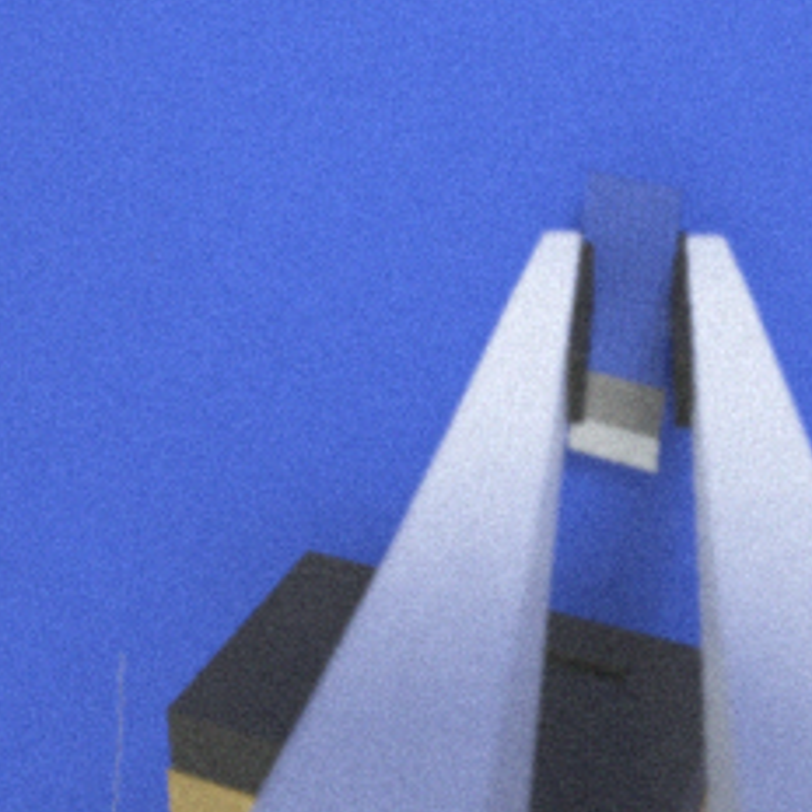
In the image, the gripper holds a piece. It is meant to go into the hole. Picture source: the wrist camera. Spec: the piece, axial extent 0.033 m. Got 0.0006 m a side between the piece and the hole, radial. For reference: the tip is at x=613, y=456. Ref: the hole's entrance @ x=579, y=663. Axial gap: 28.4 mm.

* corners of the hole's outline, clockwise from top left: x=537, y=645, x=629, y=669, x=623, y=682, x=530, y=658
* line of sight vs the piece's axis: 57 degrees
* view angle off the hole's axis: 50 degrees
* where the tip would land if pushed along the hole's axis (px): x=610, y=672
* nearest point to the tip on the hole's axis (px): x=580, y=449
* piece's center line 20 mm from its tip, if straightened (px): x=615, y=292
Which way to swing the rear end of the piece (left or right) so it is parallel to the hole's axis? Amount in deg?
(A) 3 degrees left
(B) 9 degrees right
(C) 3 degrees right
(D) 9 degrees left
A
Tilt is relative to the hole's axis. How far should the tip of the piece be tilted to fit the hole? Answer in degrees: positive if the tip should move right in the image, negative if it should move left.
+3°
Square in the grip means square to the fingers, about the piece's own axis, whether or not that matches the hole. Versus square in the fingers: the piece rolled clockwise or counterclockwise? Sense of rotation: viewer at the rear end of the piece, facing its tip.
clockwise
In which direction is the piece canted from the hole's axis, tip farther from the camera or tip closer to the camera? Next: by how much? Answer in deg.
0 degrees
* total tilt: 3 degrees
